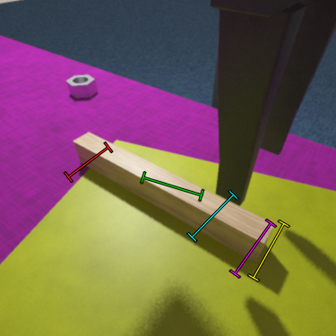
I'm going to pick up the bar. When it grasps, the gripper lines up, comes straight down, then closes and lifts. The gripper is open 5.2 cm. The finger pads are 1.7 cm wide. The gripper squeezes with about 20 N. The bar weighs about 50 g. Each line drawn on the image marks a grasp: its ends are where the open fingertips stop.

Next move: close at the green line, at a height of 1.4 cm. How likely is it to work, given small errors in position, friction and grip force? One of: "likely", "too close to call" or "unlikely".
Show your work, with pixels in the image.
Open fingertips: (143, 177) and (201, 195)
Way in: a finger hits the bar at (198, 192).
Answer: unlikely
